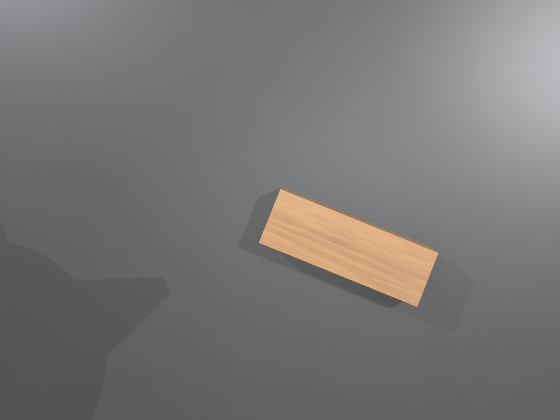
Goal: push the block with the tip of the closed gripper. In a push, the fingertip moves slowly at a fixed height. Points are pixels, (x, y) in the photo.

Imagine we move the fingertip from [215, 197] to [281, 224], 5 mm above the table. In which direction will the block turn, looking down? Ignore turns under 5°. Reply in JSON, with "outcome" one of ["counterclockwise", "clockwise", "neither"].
{"outcome": "neither"}
